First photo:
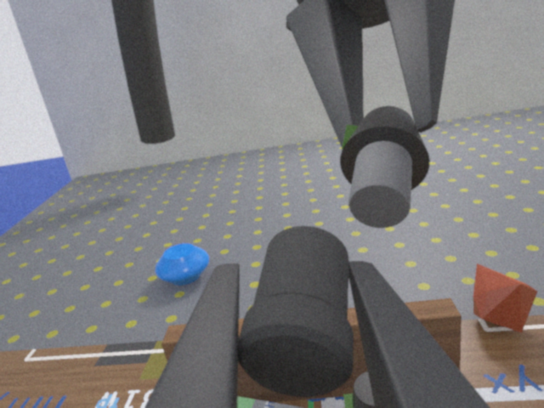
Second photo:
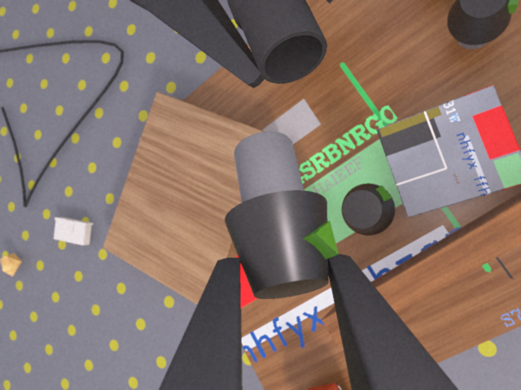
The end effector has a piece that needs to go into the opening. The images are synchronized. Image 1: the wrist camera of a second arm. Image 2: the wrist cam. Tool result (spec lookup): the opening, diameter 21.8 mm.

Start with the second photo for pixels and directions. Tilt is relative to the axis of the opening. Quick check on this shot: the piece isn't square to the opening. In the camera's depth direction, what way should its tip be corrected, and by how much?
Toward the camera, 3°
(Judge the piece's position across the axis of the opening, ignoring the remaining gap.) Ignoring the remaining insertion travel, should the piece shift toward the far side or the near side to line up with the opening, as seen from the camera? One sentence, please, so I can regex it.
It should shift toward the near side.
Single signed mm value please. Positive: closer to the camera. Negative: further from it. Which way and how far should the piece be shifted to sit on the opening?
6.1
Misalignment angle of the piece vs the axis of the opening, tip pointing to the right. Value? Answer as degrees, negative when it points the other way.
8
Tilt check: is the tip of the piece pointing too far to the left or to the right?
right
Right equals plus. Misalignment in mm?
-21.9 mm
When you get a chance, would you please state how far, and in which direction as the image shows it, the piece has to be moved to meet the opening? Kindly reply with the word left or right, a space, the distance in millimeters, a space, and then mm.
right 21.9 mm
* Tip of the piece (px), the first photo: (378, 207)
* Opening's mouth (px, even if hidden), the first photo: (307, 256)
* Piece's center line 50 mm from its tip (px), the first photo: (387, 130)
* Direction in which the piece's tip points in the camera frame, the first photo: [-0.26, 0.66, -0.71]
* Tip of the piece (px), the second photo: (262, 147)
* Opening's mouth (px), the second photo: (293, 59)
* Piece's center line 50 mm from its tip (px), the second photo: (290, 287)
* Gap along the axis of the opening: 24.9 mm
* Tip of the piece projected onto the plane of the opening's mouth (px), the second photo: (242, 93)
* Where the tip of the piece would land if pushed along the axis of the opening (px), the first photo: (382, 256)
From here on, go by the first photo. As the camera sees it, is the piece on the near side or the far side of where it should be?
the near side
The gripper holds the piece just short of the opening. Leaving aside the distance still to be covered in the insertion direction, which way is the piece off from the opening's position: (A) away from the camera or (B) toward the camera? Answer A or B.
B
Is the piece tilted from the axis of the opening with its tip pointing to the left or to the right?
Left
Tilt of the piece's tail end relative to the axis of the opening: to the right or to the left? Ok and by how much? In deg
Right, 6°
